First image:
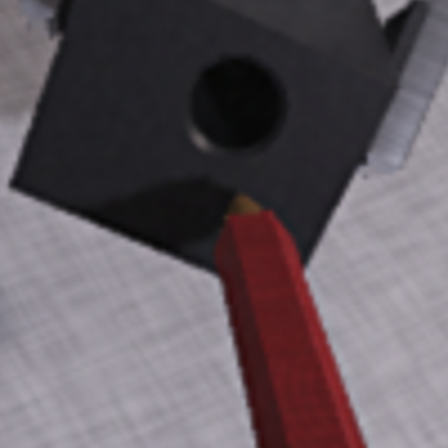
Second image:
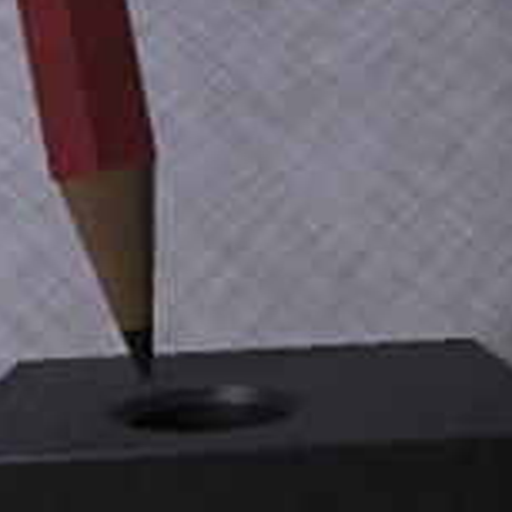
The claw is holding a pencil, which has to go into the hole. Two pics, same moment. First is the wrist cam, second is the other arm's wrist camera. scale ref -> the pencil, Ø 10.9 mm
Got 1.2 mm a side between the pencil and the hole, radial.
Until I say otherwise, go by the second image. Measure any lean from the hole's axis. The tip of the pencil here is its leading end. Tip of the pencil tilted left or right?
Right
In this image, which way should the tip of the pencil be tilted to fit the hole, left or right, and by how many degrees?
Left, 8 degrees
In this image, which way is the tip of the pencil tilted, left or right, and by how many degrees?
Right, 8 degrees
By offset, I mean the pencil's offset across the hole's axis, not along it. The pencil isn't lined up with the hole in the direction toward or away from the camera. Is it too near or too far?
Too far
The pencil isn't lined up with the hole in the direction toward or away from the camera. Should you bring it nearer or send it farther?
Nearer
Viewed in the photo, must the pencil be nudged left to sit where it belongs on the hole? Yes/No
No
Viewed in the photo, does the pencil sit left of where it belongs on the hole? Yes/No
Yes
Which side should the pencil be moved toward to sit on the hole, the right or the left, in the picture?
right
